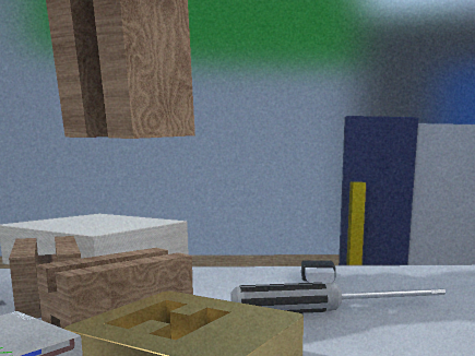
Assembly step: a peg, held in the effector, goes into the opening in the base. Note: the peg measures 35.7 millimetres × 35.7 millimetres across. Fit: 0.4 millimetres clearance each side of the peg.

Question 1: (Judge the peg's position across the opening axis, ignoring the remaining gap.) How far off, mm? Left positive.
11.3 mm
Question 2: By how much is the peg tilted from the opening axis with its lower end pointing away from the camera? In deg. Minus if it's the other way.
4.8
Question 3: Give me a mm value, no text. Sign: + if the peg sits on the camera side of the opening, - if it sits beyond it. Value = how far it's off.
-15.2
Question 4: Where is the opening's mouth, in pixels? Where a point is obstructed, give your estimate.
[170, 317]
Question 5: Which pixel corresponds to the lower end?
[132, 136]
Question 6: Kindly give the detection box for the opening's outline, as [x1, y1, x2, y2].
[104, 301, 231, 338]
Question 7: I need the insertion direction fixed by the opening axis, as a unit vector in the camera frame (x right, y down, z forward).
[-0.01, 0.98, 0.21]
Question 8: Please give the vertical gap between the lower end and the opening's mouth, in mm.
73.4 mm
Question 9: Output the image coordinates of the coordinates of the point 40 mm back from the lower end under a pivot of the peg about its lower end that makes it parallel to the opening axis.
[126, 29]
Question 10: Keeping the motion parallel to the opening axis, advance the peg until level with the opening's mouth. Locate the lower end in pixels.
[142, 308]
